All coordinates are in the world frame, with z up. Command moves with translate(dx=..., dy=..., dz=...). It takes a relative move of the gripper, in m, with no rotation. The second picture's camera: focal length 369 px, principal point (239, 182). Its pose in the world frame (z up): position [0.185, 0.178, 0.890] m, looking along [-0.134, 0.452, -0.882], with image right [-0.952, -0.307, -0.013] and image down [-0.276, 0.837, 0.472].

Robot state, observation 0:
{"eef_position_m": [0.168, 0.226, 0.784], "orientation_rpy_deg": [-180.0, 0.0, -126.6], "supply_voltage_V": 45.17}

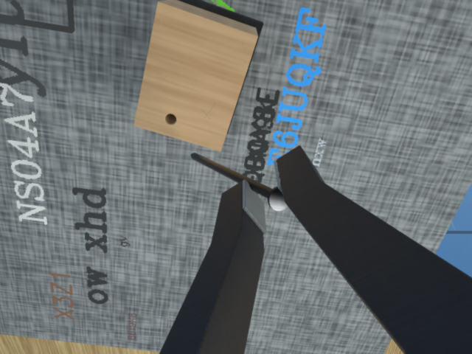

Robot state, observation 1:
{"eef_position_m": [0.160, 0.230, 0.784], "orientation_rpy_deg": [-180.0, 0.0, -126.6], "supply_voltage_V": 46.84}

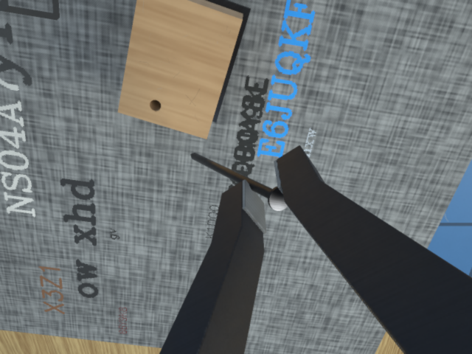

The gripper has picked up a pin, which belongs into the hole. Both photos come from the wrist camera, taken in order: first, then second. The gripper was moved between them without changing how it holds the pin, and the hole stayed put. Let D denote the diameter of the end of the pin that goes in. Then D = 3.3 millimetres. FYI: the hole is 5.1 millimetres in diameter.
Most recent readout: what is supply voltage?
46.84 V
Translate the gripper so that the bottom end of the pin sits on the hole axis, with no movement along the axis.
translate(dx=0.022, dy=-0.017, dz=0.000)
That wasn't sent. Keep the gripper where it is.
translate(dx=0.000, dy=0.000, dz=0.000)
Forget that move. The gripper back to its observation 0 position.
translate(dx=0.008, dy=-0.004, dz=0.000)
